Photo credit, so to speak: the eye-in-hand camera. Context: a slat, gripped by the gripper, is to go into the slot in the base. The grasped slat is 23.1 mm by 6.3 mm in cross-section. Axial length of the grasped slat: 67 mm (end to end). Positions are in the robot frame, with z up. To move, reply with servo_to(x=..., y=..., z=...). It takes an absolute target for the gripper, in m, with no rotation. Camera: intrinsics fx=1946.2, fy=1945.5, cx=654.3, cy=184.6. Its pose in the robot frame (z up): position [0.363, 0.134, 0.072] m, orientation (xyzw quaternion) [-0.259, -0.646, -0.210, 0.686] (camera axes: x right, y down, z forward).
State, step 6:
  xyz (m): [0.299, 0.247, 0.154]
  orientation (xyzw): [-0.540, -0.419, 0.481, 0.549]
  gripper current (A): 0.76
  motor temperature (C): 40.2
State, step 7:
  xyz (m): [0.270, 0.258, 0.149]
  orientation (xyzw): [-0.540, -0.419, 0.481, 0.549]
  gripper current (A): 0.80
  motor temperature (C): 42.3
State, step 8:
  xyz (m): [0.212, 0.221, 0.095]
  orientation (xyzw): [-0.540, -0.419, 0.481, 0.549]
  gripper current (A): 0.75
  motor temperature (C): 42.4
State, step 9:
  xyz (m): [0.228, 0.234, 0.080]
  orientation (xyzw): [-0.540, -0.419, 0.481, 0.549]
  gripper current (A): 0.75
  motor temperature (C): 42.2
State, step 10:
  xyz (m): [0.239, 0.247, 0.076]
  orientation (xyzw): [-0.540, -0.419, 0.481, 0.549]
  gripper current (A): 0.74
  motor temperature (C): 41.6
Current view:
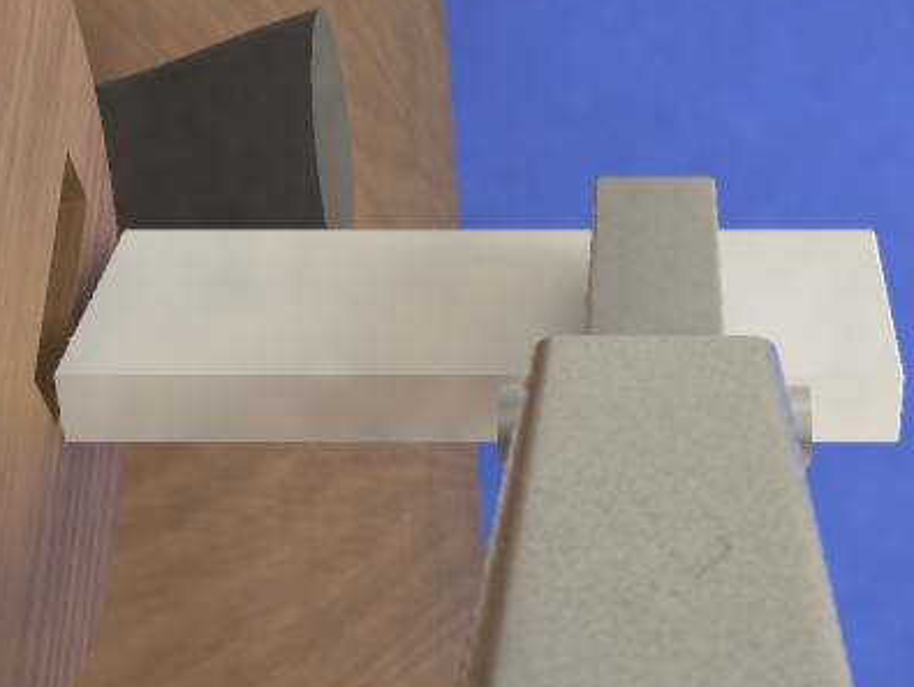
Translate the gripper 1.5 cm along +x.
servo_to(x=0.254, y=0.247, z=0.076)
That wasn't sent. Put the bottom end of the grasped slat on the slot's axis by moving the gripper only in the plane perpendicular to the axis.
servo_to(x=0.240, y=0.241, z=0.076)
